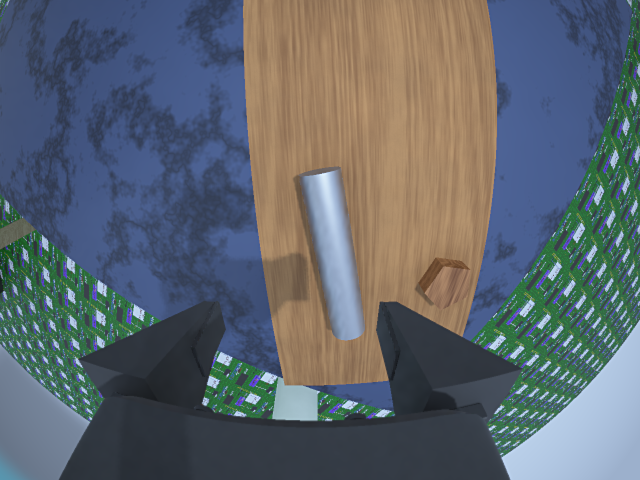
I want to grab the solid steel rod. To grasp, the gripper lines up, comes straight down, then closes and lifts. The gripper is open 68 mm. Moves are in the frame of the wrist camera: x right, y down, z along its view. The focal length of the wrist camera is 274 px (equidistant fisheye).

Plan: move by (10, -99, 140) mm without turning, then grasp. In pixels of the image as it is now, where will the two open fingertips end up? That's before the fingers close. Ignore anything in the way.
(284, 170) and (356, 170)

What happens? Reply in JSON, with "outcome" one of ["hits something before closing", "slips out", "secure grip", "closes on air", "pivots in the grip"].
{"outcome": "pivots in the grip"}

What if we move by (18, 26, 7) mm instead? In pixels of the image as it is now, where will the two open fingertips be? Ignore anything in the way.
(267, 365) and (408, 361)

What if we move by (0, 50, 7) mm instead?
(236, 400) and (369, 403)

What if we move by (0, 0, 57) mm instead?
(252, 292) and (359, 291)

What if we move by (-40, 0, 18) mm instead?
(168, 301) and (289, 306)
